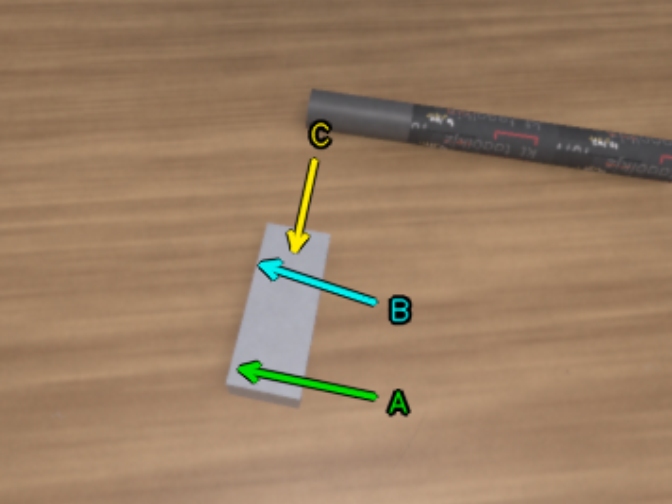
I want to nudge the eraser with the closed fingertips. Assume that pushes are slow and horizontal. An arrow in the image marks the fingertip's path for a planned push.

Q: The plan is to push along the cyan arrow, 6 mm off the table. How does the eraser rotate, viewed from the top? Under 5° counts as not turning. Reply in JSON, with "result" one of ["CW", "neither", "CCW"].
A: {"result": "CCW"}
